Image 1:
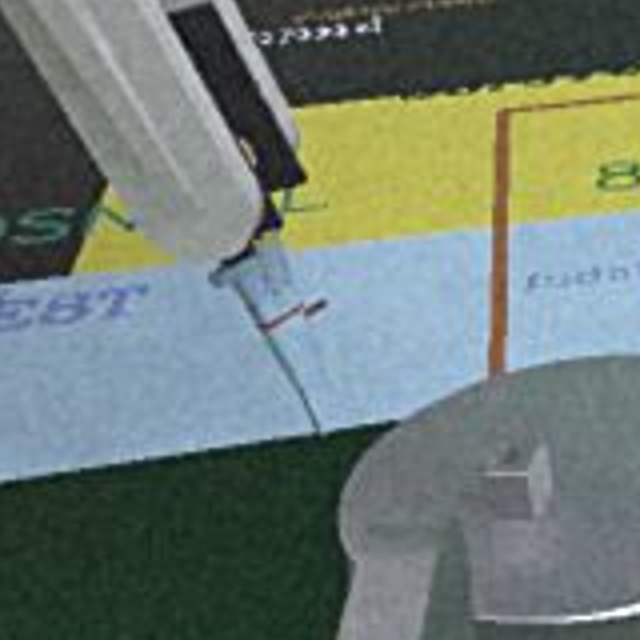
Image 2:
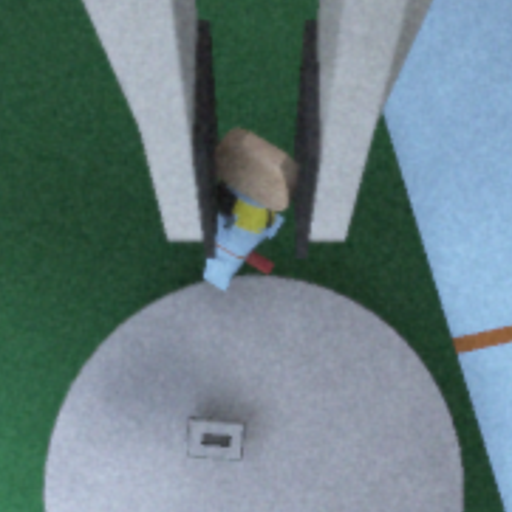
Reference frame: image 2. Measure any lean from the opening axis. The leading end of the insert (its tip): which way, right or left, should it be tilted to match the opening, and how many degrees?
Right, 3°
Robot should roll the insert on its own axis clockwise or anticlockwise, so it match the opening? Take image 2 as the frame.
anticlockwise
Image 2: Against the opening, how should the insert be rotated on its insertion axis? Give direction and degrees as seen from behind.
Anticlockwise 28°
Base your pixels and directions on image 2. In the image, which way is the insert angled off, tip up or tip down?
Tip down
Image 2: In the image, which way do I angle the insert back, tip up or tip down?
Tip up
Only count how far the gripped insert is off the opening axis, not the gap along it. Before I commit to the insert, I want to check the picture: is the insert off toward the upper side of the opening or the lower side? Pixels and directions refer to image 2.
It's off toward the upper side in the picture.
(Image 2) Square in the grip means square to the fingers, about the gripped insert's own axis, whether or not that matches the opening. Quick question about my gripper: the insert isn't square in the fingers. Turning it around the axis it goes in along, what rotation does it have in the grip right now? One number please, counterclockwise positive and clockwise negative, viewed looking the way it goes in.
-31°
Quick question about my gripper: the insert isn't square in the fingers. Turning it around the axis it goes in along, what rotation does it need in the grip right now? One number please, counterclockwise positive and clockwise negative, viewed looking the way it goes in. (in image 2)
31°
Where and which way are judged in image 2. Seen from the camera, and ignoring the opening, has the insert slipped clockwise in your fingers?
Yes
